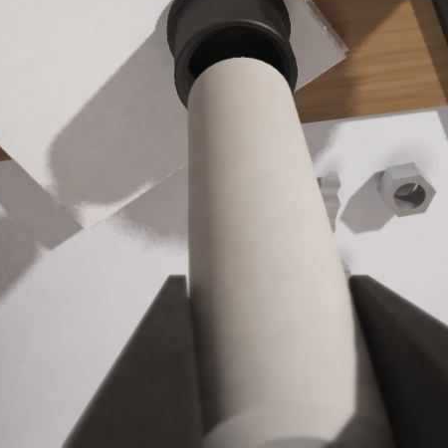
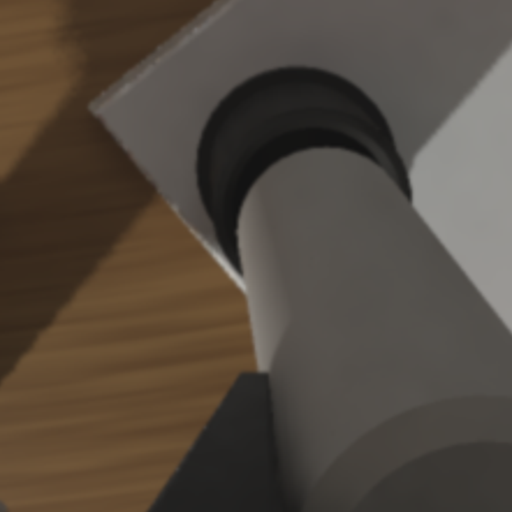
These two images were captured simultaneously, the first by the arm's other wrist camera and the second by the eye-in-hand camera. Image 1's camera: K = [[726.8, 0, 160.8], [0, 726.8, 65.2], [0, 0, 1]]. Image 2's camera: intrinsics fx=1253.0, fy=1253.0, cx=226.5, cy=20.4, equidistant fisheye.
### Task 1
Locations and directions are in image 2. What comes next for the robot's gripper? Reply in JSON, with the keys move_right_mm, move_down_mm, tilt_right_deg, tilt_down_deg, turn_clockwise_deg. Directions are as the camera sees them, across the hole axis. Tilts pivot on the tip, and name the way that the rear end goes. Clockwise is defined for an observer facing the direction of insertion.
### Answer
{"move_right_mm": -0.1, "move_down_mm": 0.1, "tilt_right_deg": 0, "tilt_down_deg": 0, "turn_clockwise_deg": 0}
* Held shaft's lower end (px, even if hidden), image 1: (239, 100)
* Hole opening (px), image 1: (235, 77)
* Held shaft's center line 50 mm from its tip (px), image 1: (263, 270)
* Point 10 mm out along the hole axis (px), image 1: (239, 98)
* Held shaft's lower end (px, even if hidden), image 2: (322, 227)
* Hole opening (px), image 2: (313, 208)
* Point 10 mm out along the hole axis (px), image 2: (320, 227)
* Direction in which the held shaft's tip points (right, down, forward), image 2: [-0.03, -0.08, 1.00]
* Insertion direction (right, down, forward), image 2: [-0.02, -0.08, 1.00]
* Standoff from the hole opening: 10.6 mm
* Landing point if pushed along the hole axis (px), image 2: (313, 207)
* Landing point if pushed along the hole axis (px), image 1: (235, 77)

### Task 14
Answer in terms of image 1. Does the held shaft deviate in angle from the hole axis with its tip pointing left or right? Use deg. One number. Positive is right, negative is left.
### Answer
0
